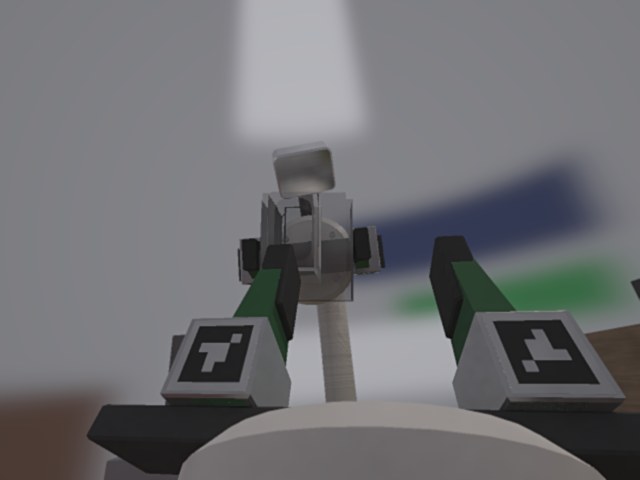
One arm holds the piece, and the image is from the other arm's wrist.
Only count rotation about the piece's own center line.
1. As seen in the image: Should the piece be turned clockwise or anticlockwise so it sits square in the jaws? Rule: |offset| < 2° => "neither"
Anticlockwise
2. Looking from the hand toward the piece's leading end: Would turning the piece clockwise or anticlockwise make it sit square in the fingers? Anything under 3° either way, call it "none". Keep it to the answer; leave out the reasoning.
Clockwise
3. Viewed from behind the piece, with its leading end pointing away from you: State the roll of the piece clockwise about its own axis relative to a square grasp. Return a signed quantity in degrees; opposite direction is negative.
-6
